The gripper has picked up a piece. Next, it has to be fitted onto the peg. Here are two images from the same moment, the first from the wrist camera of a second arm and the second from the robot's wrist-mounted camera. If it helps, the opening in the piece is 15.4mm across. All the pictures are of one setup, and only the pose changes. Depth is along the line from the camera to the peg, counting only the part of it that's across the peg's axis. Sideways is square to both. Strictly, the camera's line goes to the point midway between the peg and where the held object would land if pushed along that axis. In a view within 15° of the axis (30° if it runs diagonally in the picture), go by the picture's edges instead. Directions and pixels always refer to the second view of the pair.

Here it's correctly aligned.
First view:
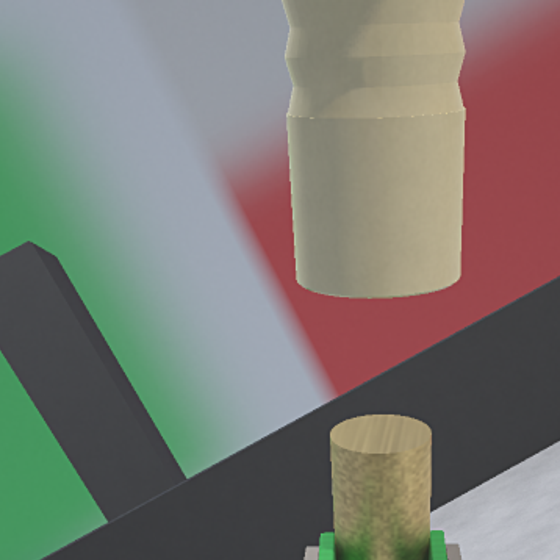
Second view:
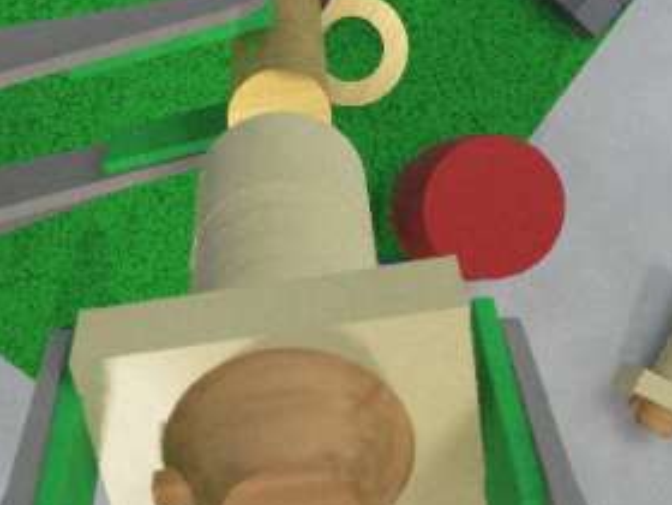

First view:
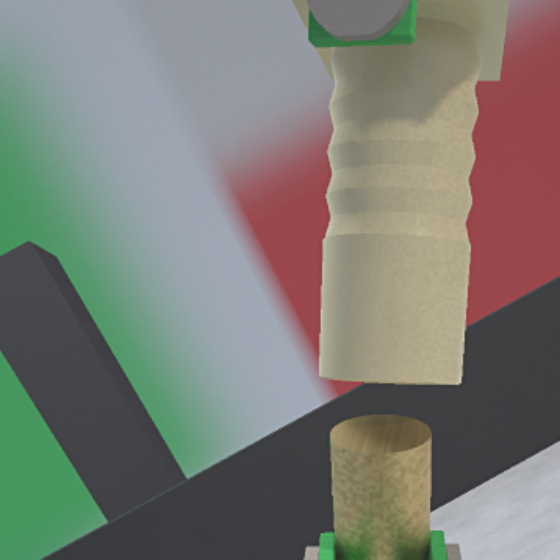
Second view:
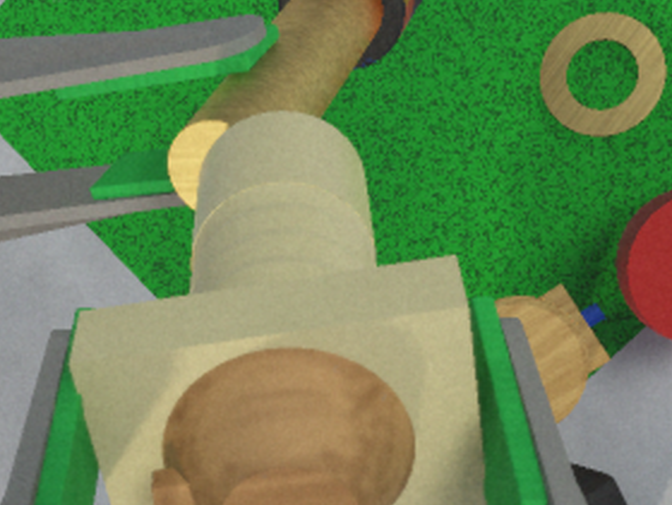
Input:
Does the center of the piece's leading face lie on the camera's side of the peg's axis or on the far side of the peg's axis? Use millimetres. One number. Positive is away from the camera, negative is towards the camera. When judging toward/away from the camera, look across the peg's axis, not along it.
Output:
-6.3

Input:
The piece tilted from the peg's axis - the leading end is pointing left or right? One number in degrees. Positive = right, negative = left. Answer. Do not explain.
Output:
-14.4

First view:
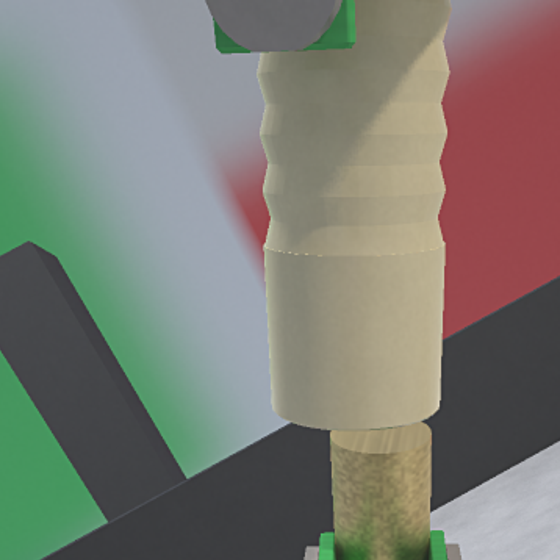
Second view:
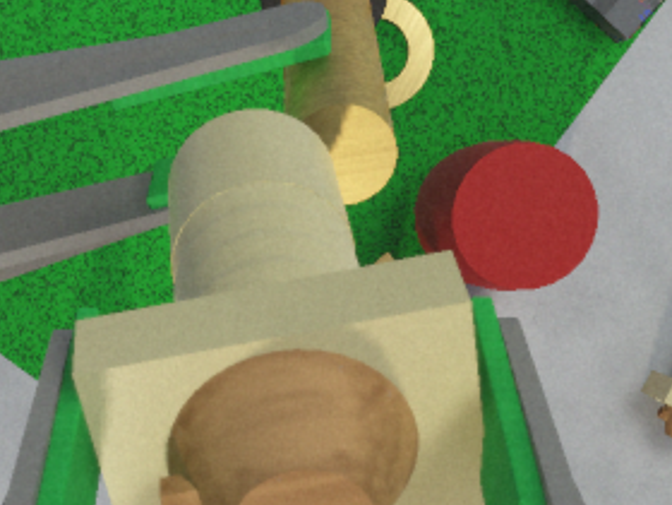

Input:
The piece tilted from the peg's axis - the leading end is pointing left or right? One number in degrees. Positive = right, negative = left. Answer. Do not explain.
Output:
-4.3

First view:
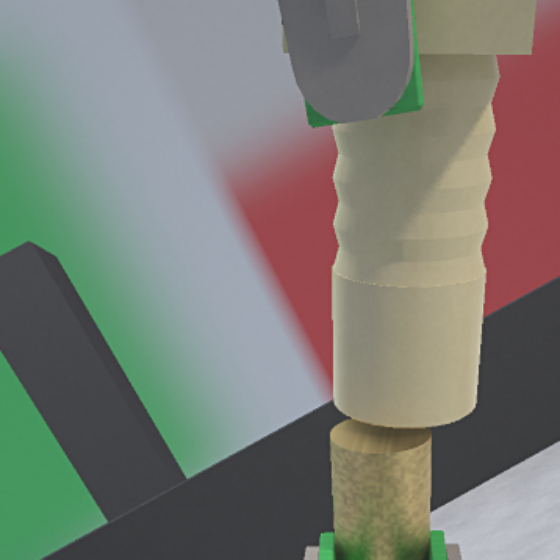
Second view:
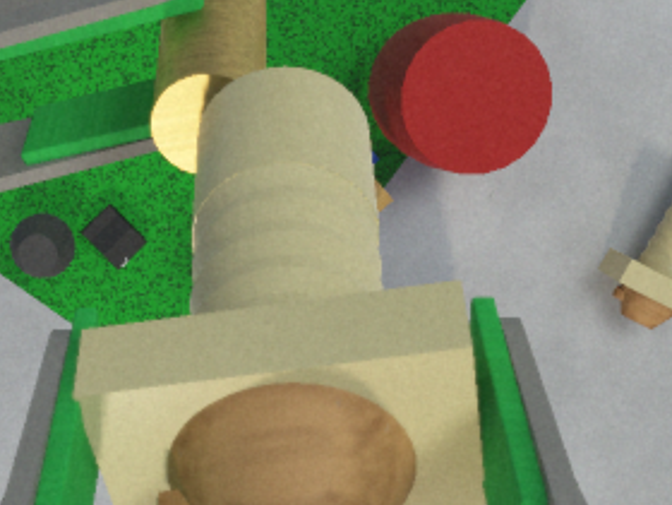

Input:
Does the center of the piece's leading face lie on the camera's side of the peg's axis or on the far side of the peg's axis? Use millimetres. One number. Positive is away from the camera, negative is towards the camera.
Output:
1.1

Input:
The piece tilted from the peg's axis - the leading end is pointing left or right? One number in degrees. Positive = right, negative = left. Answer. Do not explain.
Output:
0.0

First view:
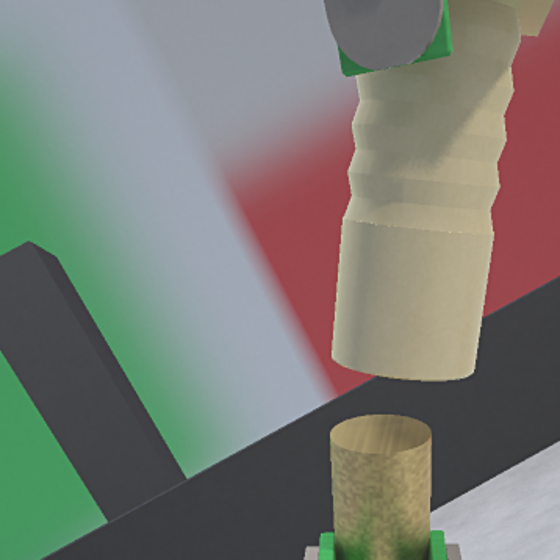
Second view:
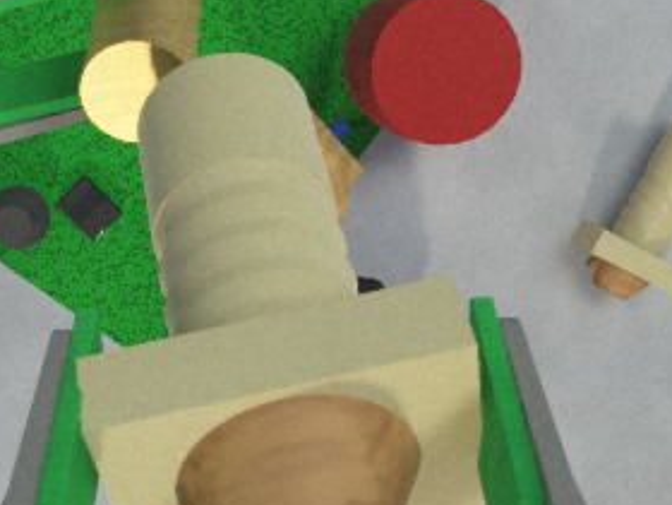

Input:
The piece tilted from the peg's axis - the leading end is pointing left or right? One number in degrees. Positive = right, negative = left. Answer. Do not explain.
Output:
-8.8

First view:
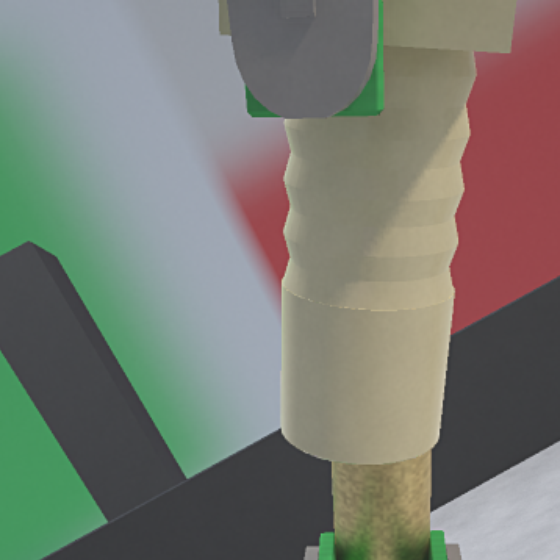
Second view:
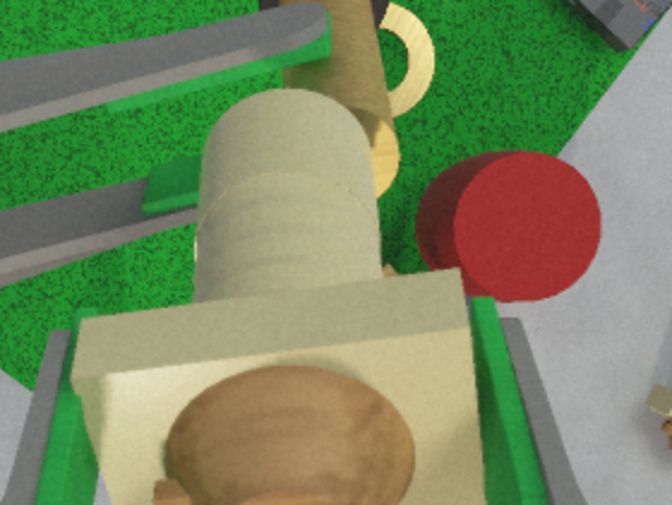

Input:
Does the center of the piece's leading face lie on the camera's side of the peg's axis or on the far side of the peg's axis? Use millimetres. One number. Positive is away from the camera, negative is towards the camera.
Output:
-1.6

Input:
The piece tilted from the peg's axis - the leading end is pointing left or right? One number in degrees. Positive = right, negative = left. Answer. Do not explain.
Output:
1.0
